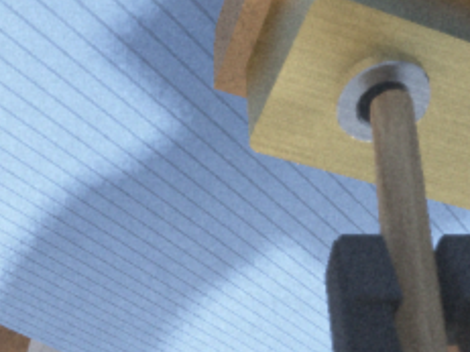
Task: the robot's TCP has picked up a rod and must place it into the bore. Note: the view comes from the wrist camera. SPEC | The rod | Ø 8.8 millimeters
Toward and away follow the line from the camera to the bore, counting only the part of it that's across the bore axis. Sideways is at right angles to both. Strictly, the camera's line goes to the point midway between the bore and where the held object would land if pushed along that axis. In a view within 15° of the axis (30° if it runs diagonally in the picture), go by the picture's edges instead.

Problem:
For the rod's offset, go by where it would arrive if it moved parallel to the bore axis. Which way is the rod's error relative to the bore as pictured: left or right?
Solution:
Right
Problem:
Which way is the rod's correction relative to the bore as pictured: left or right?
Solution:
Left
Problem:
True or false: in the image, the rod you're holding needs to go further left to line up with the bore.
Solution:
True
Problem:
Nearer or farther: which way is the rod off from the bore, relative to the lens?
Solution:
Nearer
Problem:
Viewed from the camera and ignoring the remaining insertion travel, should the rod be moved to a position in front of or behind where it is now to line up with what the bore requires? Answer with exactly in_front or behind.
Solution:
behind
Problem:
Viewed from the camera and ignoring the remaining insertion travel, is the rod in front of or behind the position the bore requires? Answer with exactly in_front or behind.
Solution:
in_front
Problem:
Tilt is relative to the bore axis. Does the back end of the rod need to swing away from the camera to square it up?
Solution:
No
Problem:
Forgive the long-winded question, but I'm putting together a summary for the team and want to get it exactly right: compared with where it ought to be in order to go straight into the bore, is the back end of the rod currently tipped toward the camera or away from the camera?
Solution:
Away
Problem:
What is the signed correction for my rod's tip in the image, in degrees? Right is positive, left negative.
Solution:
-8°
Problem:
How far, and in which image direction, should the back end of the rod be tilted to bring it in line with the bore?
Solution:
8° to the right
